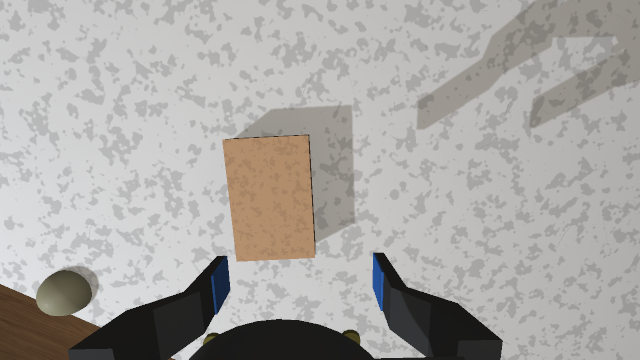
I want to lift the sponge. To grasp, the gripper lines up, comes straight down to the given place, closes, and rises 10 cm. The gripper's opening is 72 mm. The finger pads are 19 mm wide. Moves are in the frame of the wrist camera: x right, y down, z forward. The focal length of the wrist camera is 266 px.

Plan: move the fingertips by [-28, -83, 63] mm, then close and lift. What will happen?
It's held firmly, and lifts cleanly.

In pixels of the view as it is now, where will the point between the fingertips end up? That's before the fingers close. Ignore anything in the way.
[268, 130]

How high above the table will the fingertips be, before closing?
16 mm

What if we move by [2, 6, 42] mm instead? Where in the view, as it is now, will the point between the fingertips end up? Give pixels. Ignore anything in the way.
[308, 258]

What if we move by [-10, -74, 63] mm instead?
[294, 142]
